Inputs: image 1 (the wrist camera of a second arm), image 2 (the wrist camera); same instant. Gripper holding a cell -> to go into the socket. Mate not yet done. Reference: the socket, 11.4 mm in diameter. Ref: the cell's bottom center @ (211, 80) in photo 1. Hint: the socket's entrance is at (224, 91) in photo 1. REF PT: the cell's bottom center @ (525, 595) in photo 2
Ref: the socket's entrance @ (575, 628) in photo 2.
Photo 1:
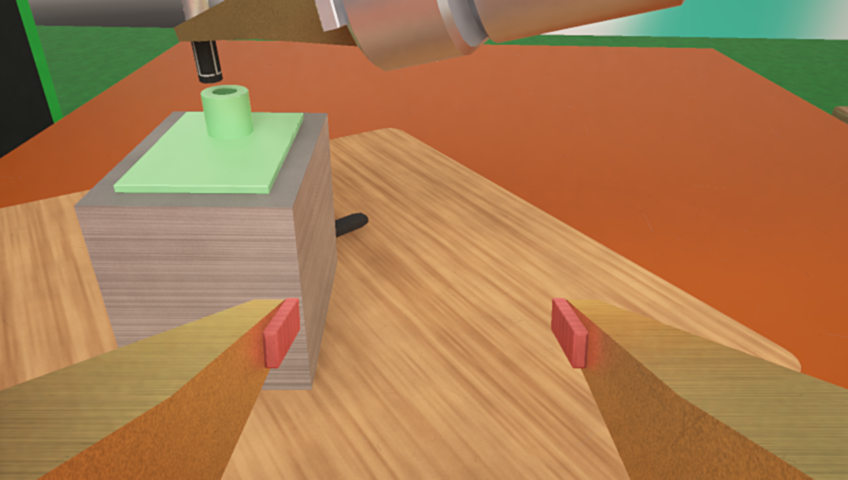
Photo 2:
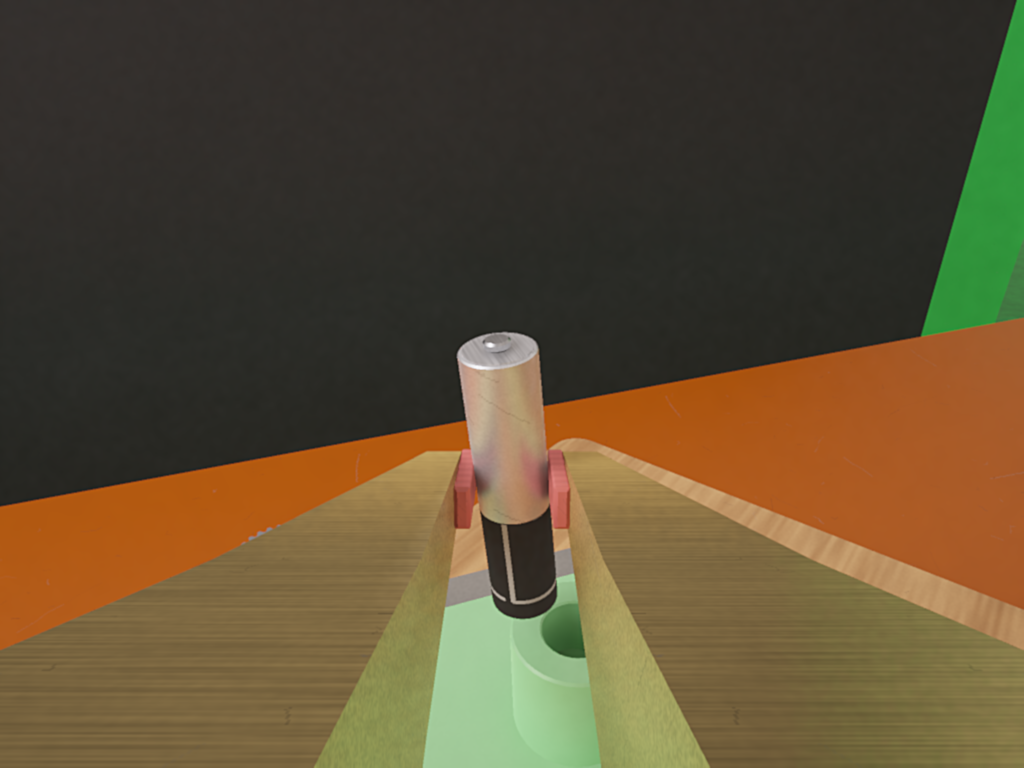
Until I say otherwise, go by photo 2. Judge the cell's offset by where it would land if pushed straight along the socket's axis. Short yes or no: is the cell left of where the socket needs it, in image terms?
Yes
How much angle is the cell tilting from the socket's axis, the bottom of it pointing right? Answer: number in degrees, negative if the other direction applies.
4
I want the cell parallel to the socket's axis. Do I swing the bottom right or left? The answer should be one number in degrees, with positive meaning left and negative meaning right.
4
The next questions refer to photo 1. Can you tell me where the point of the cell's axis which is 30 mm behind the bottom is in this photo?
(197, 12)
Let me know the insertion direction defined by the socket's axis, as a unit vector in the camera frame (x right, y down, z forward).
[-0.02, 0.86, 0.51]
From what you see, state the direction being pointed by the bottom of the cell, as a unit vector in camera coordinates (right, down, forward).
[0.00, 0.83, 0.56]
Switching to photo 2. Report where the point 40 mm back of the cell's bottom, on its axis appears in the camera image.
(500, 375)
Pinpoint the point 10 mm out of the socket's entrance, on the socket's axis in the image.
(576, 583)
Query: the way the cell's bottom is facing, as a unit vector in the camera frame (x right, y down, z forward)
[0.09, 0.88, 0.47]
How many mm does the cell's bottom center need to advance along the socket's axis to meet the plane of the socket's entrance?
7 mm
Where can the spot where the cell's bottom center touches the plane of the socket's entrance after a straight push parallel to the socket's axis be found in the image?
(525, 627)
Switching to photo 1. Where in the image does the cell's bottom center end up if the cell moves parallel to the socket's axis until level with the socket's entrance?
(213, 96)
